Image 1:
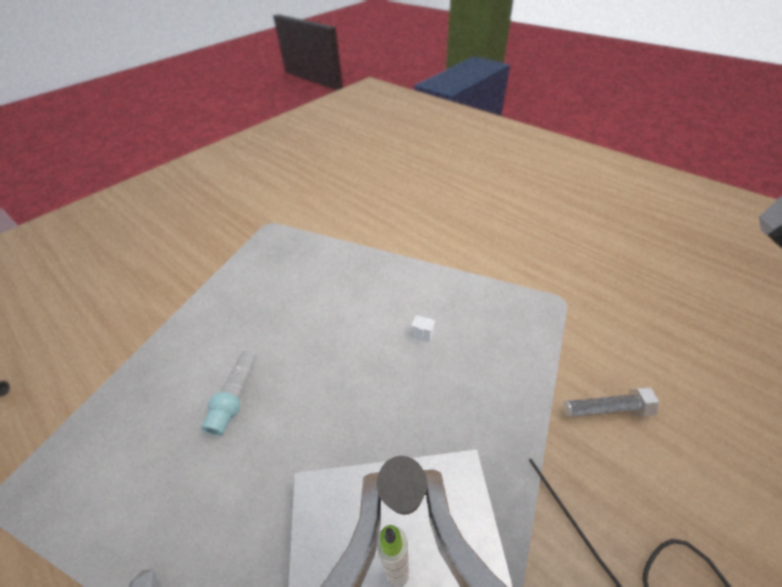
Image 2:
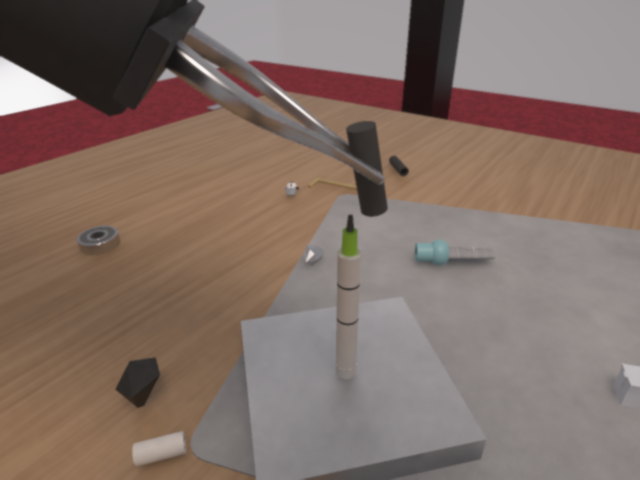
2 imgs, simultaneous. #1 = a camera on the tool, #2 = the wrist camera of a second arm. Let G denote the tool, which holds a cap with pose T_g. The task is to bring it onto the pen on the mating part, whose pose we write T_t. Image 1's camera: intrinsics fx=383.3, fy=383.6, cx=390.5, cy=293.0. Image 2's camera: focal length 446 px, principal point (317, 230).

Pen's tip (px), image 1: (389, 531)
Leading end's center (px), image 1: (404, 493)
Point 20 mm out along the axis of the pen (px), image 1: (386, 517)
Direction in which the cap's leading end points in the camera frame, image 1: [0.04, 0.51, 0.86]
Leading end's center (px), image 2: (374, 210)
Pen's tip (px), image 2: (350, 215)
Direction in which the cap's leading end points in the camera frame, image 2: [0.20, 0.84, 0.51]
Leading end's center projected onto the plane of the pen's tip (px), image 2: (373, 219)
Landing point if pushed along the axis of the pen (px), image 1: (404, 497)
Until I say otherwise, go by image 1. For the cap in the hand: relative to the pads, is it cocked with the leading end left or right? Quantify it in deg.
Right, 1°
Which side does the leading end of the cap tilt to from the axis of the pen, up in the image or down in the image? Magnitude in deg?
Up, 11°
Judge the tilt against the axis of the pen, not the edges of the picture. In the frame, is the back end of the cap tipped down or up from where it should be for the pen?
down
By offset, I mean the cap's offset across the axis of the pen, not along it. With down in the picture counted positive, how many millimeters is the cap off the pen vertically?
-10.4 mm
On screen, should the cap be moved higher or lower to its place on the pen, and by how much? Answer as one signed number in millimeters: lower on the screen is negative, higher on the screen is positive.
-10.4 mm
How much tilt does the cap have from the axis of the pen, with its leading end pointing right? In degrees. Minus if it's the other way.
0
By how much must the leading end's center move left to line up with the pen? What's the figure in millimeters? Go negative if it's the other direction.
5.4
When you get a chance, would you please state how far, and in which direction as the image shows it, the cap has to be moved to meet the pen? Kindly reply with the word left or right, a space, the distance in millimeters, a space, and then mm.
left 5.4 mm
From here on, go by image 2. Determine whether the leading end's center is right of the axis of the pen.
Yes
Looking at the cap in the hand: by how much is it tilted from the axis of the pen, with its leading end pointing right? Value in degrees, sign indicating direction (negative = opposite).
11
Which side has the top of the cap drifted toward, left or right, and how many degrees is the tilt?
Left, 11°
